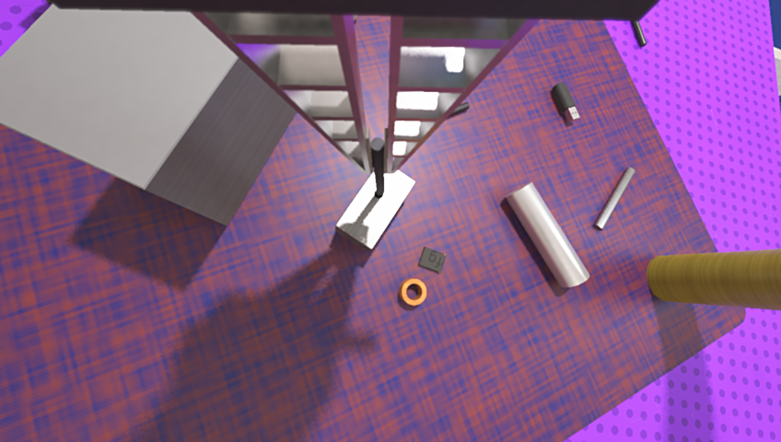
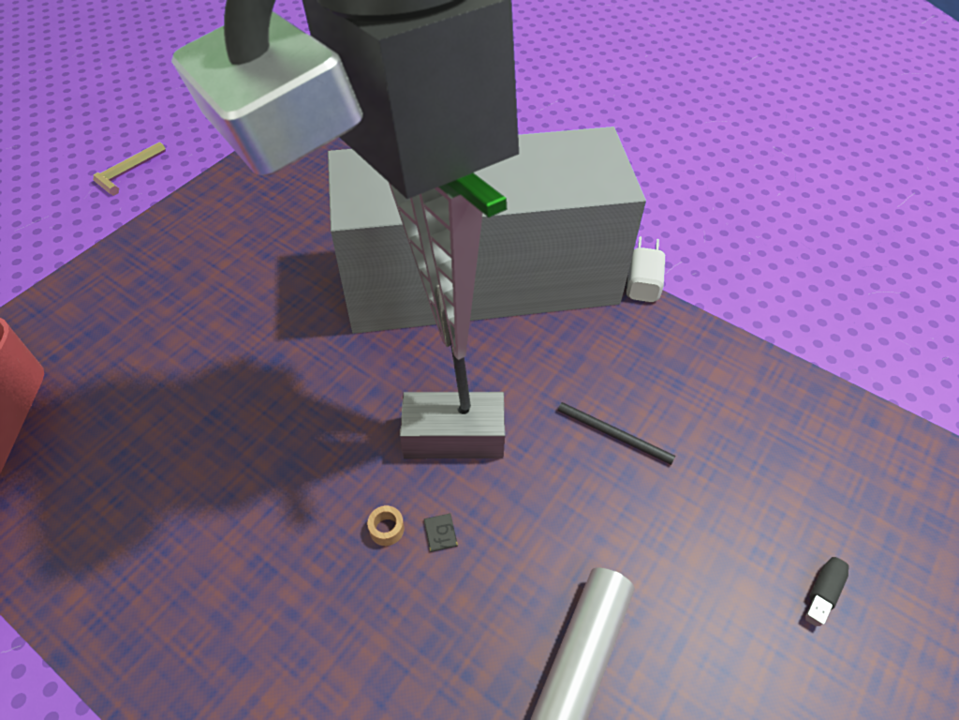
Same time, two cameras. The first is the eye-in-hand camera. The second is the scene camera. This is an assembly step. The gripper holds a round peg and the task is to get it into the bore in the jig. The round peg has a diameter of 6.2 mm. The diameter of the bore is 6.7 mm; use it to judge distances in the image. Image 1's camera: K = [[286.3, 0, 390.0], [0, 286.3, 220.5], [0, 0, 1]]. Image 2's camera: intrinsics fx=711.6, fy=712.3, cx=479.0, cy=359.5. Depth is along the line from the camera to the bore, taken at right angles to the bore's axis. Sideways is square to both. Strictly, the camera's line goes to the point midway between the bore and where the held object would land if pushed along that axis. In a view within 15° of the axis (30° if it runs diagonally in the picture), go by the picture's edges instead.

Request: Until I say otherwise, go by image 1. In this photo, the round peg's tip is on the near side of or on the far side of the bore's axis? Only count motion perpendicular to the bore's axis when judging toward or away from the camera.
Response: far side

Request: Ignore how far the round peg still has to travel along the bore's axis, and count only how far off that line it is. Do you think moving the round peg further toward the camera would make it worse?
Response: No

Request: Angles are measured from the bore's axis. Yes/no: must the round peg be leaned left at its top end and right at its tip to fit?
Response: no
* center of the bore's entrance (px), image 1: [378, 193]
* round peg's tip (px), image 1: [380, 191]
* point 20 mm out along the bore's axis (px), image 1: [383, 185]
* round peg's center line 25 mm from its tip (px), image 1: [379, 179]
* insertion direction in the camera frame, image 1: [-0.19, 0.18, 0.97]
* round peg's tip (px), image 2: [465, 406]
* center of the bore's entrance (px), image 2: [463, 409]
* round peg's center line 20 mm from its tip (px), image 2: [462, 382]
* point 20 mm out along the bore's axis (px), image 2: [463, 389]
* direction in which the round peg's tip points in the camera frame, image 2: [0.08, 0.71, 0.70]
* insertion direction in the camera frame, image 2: [-0.01, 0.60, 0.80]
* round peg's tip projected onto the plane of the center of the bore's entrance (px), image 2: [465, 409]
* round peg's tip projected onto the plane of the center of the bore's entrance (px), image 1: [379, 192]

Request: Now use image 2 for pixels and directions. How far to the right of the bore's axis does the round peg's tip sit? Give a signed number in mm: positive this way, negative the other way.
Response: 1

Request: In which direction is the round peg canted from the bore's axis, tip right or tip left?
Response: right

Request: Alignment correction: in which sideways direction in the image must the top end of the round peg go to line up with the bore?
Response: Right
